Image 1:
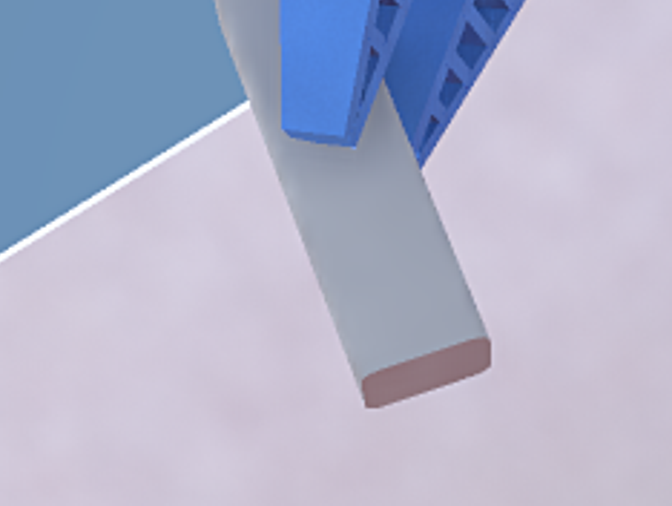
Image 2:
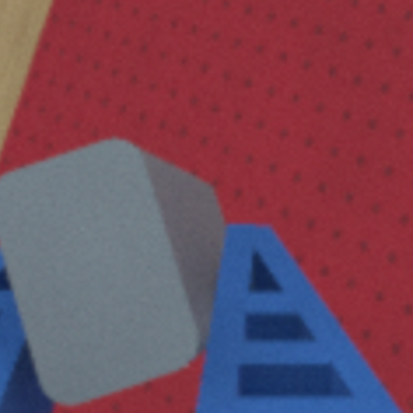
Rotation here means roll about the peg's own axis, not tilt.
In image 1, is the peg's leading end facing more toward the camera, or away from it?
Toward

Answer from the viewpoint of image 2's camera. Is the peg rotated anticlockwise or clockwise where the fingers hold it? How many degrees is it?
Anticlockwise, 19°

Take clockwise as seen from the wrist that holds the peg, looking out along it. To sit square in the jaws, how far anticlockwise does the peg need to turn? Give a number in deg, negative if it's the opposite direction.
-19

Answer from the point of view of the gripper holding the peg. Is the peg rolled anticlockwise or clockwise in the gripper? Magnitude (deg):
Anticlockwise, 19°
